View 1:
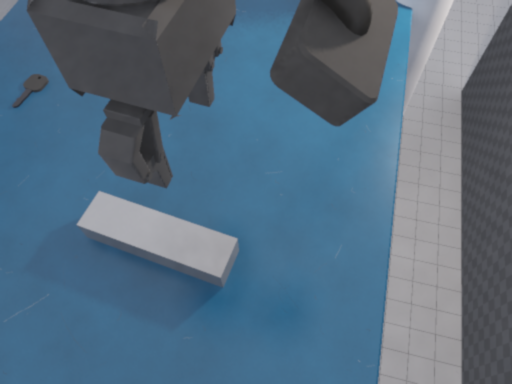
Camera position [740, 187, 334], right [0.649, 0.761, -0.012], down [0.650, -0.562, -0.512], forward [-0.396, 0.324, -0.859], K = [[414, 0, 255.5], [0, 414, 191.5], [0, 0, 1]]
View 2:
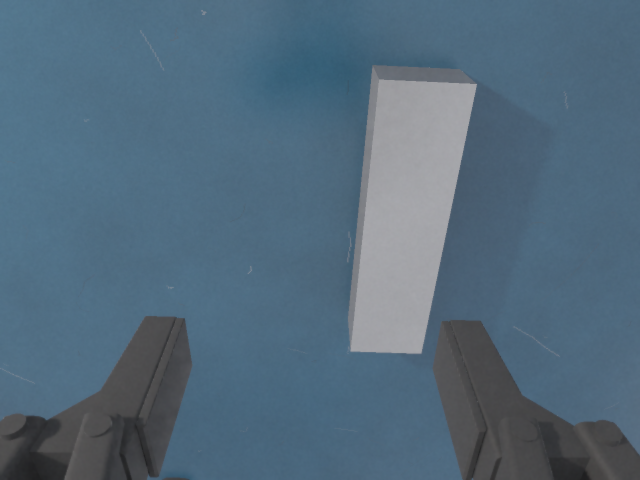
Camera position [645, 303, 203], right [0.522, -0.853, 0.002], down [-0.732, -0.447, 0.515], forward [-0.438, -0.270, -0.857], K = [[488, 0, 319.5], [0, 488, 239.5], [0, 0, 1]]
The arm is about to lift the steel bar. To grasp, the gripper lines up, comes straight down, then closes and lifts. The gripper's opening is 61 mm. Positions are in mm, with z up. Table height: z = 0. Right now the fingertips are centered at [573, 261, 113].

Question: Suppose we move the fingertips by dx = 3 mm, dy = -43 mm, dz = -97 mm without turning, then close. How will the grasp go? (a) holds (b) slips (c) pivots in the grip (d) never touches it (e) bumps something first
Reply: a

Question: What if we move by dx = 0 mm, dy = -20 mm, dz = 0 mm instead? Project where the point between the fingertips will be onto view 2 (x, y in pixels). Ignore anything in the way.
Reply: [379, 373]
